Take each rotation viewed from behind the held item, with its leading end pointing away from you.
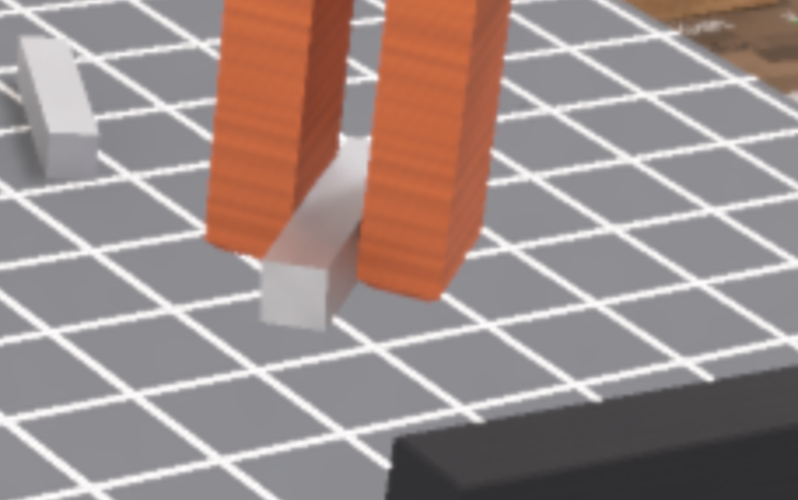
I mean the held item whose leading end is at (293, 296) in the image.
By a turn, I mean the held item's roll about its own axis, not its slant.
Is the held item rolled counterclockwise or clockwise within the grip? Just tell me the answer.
Clockwise
